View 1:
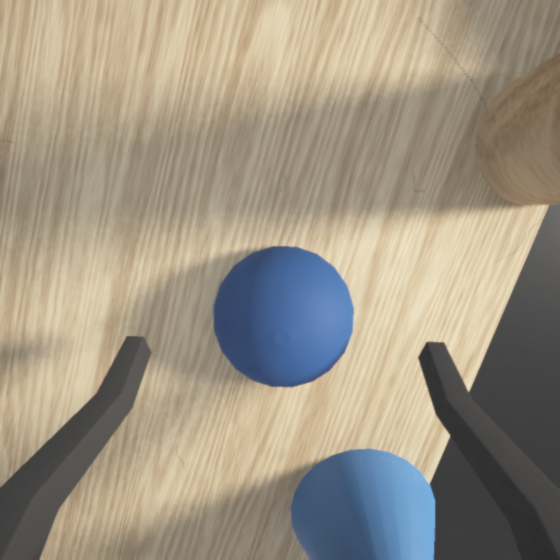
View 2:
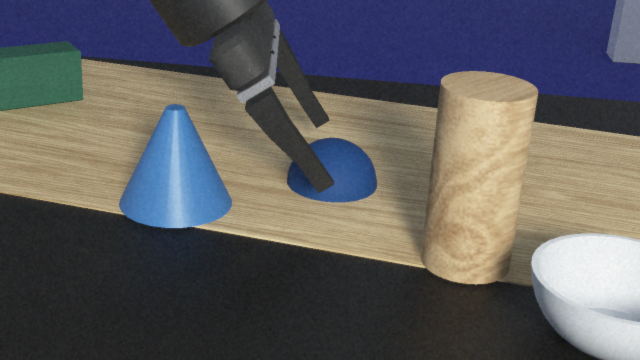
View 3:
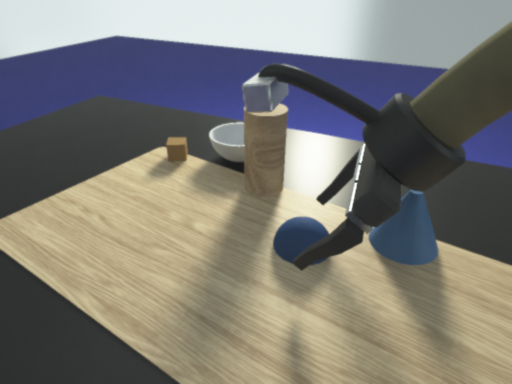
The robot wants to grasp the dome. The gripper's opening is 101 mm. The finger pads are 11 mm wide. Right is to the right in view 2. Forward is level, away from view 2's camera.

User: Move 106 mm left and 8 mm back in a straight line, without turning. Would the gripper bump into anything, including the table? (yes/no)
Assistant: yes
